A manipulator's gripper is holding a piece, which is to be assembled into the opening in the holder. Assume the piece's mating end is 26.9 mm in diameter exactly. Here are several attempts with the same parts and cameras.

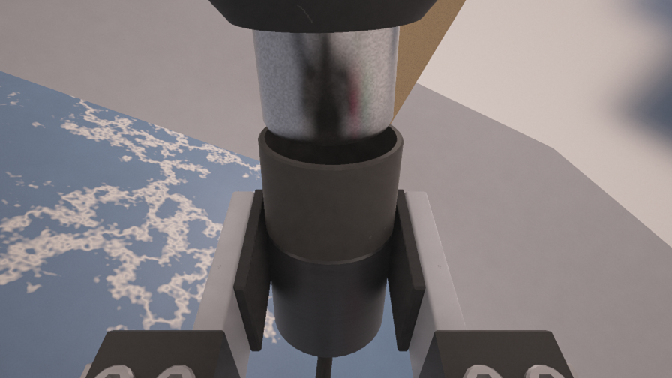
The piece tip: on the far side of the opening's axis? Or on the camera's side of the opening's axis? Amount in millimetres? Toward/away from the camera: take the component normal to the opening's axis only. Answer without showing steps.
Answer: 2.7 mm to the far side
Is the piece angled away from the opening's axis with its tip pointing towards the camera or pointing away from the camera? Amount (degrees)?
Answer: 2° away
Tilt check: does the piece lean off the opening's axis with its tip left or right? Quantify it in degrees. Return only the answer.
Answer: 2° right
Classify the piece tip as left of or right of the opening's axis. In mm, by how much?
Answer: 0.6 mm left
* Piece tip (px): (328, 118)
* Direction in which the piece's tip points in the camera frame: [0.02, 0.85, 0.53]

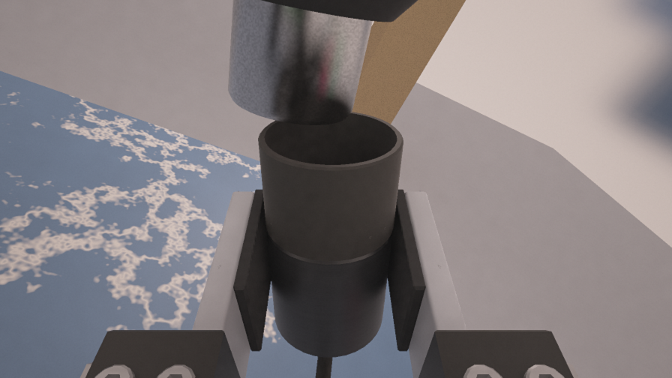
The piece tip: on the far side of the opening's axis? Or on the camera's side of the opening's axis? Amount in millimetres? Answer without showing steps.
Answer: 7.8 mm to the far side
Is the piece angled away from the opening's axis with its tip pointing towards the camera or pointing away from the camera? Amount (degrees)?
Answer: 1° towards
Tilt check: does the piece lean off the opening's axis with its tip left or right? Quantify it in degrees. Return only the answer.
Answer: 10° left
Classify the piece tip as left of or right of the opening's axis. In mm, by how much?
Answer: 8.3 mm left
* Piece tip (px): (291, 102)
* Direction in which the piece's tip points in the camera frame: [-0.19, 0.86, 0.47]

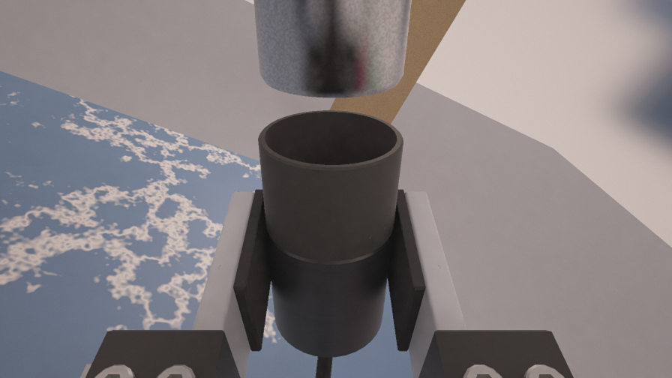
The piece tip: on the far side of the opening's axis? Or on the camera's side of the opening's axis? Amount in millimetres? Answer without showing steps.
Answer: 0.0 mm
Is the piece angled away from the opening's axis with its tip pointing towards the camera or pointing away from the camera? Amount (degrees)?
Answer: 0°
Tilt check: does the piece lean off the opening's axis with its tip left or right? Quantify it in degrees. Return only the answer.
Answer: 0°
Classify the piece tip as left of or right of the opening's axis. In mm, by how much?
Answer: 0.0 mm
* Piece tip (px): (331, 76)
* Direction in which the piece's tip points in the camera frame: [-0.01, 0.86, 0.51]

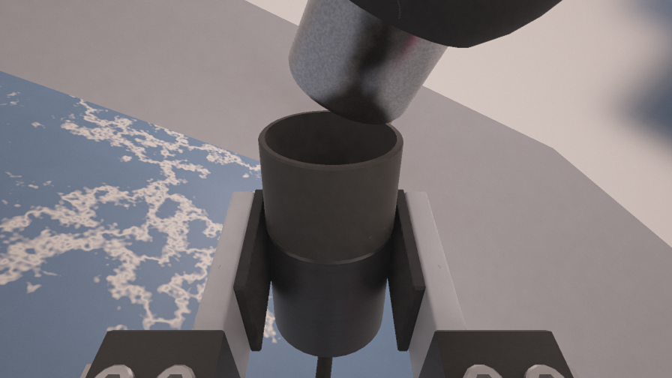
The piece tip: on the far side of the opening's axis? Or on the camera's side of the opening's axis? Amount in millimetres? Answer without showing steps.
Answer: 7.3 mm to the far side
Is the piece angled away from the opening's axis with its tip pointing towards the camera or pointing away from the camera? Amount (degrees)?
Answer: 15° away
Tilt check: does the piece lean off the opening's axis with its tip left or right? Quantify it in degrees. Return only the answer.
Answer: 22° left
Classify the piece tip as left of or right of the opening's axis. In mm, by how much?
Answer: 3.1 mm right
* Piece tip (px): (347, 83)
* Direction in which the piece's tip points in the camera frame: [-0.38, 0.65, 0.66]

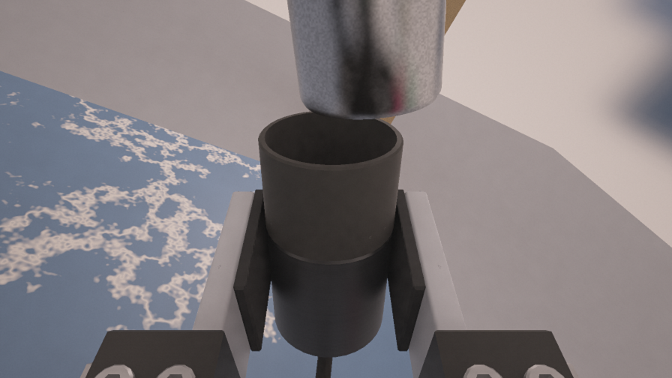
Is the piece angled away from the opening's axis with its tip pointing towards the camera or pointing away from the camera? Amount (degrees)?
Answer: 0°
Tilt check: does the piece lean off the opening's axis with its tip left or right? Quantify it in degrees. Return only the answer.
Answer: 6° right
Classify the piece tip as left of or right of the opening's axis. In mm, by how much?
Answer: 7.4 mm right
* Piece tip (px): (369, 95)
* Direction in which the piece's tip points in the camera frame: [0.09, 0.87, 0.49]

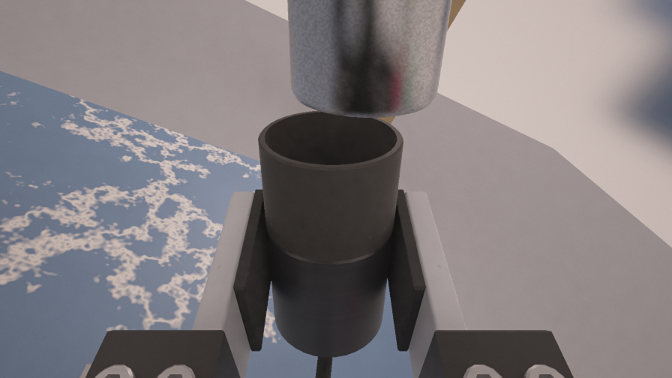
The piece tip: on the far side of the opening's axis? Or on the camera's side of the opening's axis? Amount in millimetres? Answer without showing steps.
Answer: 2.1 mm to the camera's side
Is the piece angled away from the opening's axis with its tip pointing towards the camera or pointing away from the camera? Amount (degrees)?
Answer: 0°
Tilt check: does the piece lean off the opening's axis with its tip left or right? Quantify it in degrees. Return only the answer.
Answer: 0°
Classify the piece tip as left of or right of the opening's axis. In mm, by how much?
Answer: 6.1 mm right
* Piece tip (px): (362, 93)
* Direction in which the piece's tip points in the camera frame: [-0.01, 0.86, 0.51]
